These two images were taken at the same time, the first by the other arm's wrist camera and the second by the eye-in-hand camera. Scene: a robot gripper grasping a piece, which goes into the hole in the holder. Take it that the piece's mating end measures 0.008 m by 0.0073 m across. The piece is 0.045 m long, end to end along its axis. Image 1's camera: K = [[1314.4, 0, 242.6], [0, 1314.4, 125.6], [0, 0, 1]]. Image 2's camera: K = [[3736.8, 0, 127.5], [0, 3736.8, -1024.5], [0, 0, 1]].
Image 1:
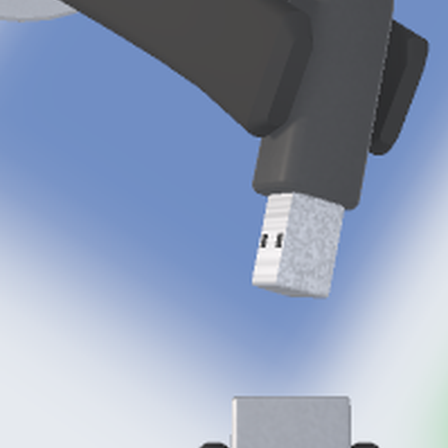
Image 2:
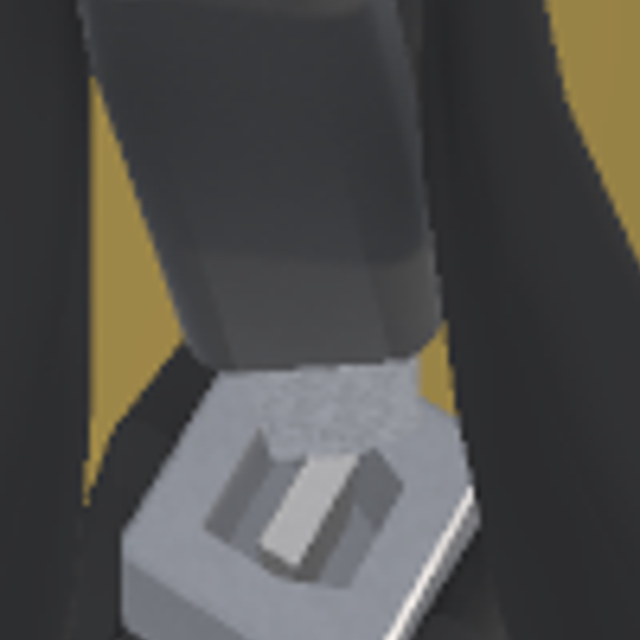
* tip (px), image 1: (286, 291)
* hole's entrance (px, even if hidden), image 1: (289, 398)
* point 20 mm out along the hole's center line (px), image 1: (287, 240)
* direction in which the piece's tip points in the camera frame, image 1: [-0.19, 0.95, -0.23]
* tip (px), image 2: (344, 376)
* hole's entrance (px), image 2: (309, 495)
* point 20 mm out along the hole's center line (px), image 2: (323, 364)
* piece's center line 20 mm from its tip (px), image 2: (289, 182)
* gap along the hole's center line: 13.1 mm
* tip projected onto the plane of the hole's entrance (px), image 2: (334, 461)
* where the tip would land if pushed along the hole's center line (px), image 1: (287, 397)
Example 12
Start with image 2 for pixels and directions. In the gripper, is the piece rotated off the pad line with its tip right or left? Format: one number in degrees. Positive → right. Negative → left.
9
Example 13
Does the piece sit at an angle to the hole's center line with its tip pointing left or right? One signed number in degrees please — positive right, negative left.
10
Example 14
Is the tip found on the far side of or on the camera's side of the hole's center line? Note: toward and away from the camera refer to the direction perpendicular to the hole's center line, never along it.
far side
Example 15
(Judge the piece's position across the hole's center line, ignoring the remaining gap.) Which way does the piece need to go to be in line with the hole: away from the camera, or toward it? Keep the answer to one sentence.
It needs to go toward the camera.
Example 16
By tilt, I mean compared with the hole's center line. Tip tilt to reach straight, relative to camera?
5° away from the camera.
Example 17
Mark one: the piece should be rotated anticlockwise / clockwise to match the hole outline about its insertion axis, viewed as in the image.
clockwise
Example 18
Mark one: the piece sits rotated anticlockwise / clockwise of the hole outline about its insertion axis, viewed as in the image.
anticlockwise
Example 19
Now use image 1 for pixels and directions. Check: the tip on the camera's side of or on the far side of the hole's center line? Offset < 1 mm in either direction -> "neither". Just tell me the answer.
camera's side
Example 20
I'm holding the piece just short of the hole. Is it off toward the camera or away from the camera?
It's off toward the camera.
